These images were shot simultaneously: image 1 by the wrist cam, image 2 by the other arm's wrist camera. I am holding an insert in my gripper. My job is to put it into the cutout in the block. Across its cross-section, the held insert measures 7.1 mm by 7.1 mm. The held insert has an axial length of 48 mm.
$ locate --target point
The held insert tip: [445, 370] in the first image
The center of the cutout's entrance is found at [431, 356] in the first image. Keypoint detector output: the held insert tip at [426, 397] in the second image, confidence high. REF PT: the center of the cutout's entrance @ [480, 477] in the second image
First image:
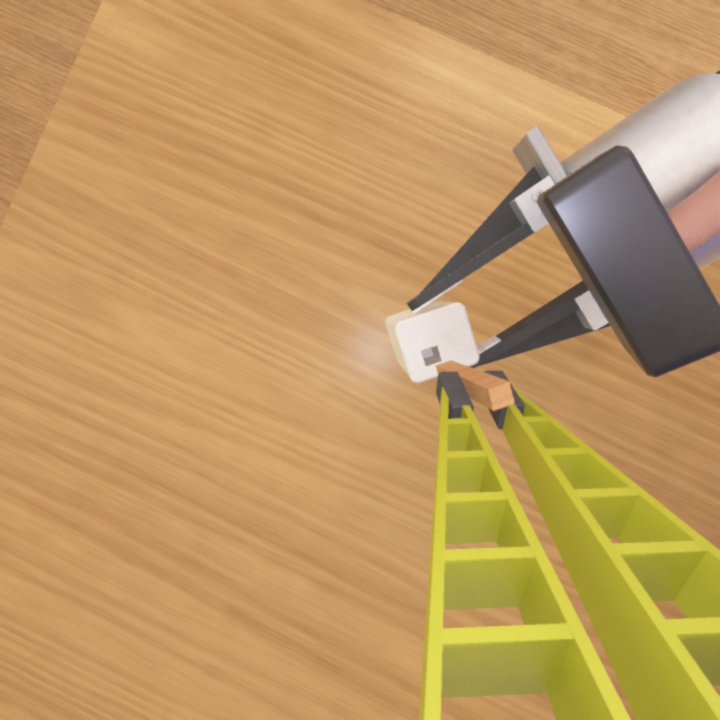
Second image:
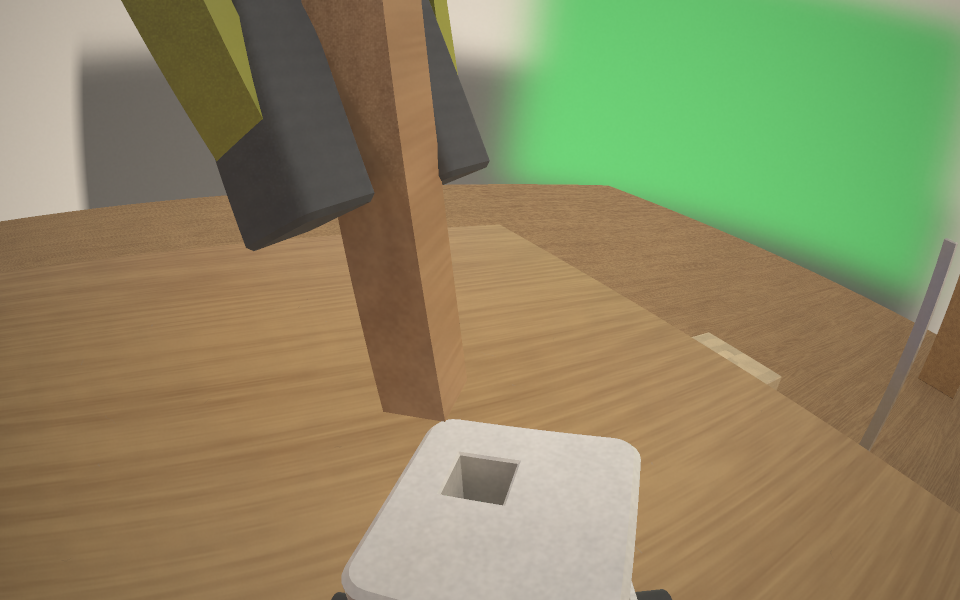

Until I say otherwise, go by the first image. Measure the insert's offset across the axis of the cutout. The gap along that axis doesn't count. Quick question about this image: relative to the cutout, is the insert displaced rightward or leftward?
It's displaced rightward.
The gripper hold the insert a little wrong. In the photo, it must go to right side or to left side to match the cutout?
Left side
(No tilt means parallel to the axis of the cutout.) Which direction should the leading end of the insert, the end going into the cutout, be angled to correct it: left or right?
right
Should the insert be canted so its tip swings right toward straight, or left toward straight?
Right
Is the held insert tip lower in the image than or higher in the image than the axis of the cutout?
lower
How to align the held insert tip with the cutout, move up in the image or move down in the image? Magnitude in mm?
up, 4.2 mm
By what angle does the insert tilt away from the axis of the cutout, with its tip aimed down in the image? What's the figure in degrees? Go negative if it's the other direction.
+1
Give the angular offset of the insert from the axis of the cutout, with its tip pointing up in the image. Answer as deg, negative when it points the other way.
-1
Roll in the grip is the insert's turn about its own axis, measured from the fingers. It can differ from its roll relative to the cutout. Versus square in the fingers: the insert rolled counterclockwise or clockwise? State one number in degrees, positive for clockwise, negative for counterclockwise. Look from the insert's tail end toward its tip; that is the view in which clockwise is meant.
-16
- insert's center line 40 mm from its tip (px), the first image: [489, 390]
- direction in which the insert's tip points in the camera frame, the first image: [-0.14, -0.12, 0.98]
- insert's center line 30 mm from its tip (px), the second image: [378, 117]
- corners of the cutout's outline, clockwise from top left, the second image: [459, 453], [517, 461], [502, 503], [440, 492]
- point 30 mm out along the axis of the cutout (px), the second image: [466, 236]
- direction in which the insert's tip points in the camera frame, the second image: [0.08, 0.87, 0.49]
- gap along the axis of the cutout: 12.2 mm
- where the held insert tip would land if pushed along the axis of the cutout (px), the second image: [436, 479]
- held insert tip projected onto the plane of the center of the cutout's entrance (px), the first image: [438, 365]
